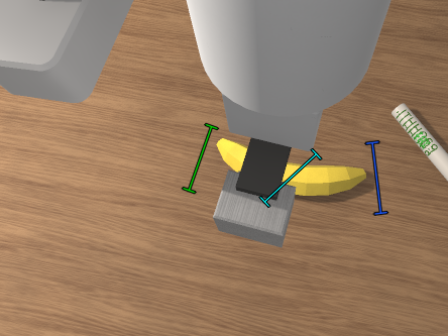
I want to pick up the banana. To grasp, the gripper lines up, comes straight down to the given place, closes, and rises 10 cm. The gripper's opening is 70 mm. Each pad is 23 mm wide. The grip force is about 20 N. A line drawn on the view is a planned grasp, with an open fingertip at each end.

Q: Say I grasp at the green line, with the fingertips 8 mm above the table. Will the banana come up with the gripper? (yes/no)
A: no
